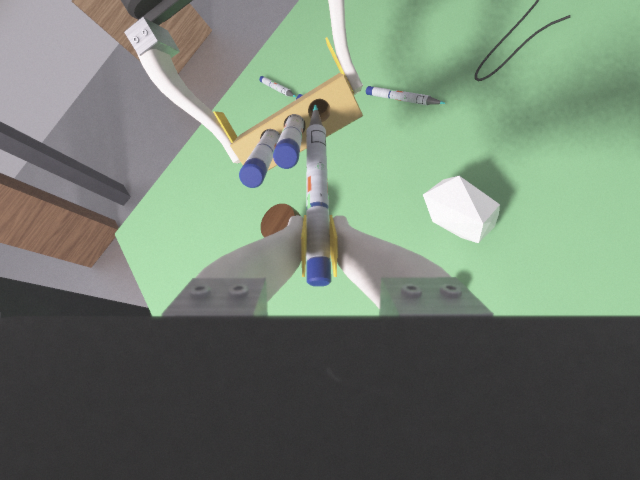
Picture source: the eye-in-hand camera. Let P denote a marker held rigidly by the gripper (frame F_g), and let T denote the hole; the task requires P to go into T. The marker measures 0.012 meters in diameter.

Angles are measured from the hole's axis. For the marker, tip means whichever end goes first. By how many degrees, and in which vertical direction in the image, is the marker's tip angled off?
35° up
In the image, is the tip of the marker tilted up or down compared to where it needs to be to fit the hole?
up
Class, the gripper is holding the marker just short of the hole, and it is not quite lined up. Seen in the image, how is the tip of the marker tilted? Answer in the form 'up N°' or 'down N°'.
up 35°
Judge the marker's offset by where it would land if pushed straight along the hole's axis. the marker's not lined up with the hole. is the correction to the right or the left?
to the right
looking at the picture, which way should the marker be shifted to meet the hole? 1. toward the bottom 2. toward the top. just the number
1
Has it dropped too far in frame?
No
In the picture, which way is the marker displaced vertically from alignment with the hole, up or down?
Up
